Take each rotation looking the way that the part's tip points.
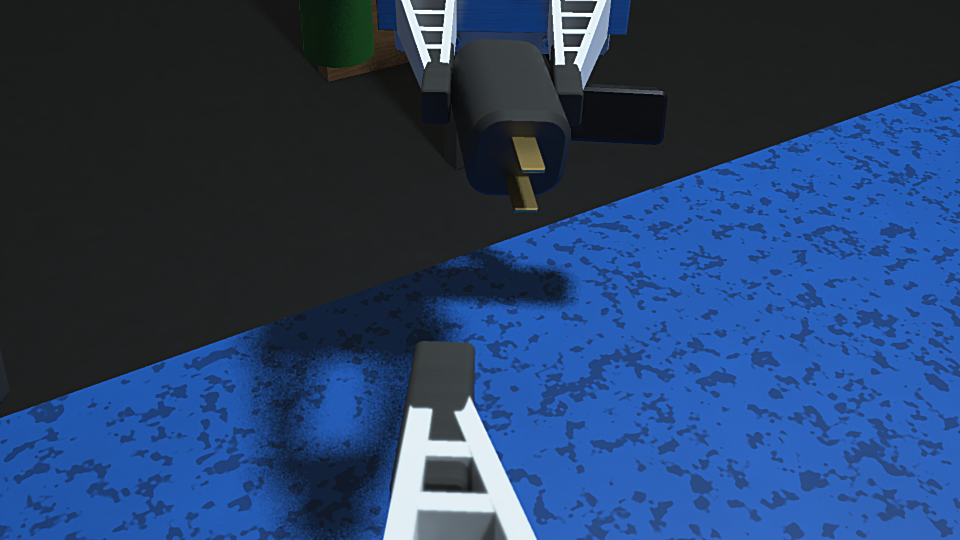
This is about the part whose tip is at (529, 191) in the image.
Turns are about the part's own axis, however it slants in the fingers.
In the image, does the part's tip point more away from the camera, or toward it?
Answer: toward
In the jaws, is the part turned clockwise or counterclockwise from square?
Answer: counterclockwise
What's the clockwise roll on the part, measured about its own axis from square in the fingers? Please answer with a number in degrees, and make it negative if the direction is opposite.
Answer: -6
